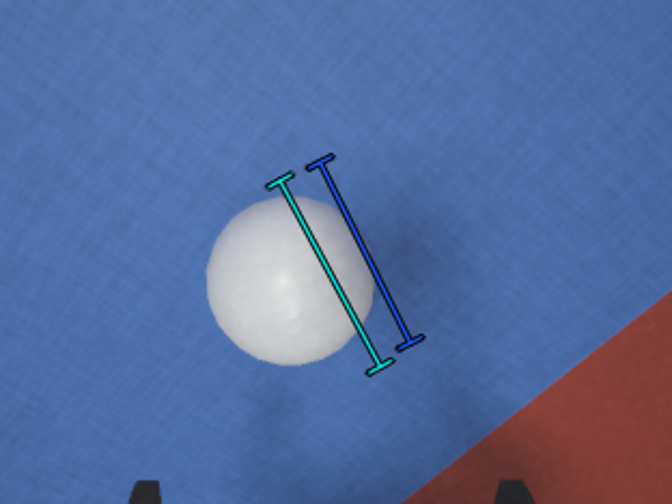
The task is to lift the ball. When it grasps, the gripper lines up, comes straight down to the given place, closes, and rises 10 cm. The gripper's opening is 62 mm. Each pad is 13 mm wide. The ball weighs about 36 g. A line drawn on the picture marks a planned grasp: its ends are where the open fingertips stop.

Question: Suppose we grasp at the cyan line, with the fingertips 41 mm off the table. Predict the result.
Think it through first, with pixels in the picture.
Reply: Open fingertips: [280, 180] and [380, 366]
Way in: clear.
The fingers overlap it by 6 mm from their tips.
They meet a corner or a slope.
That's too steep for friction to hold.
Answer: It slips out of the fingers as they lift.
